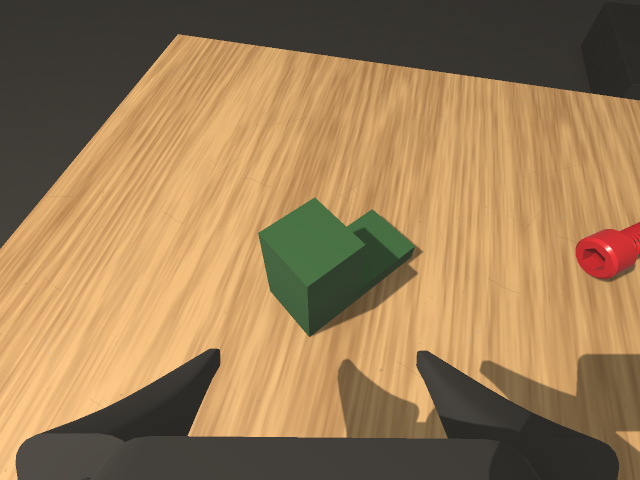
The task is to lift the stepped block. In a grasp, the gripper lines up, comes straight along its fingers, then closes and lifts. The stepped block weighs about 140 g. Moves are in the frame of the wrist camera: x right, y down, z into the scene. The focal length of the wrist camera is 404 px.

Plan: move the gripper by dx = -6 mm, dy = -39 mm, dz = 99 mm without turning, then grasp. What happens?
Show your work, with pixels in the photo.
Open fingertips: (248, 252) and (370, 253)
Their height above the table: 31 mm
Way in: clear.
The fingers overlap it by 58 mm from their tips.
Width at the pads: 58 mm
Once gripped, the pads press on it head-on.
Weight: about 140 g
Center of mass: (325, 266)
The pads can hold that.
Answer: It's held firmly, and lifts cleanly.

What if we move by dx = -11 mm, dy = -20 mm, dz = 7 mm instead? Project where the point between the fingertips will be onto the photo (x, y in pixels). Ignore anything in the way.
(292, 304)

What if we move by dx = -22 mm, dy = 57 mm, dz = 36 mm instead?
(274, 451)

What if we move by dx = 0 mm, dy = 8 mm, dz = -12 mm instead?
(318, 389)

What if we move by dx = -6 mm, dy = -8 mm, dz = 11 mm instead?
(304, 331)

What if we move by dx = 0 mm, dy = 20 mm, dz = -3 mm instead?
(318, 412)

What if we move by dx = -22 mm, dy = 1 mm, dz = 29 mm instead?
(272, 341)

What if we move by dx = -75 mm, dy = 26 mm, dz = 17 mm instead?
(150, 403)

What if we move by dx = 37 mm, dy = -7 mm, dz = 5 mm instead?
(407, 338)
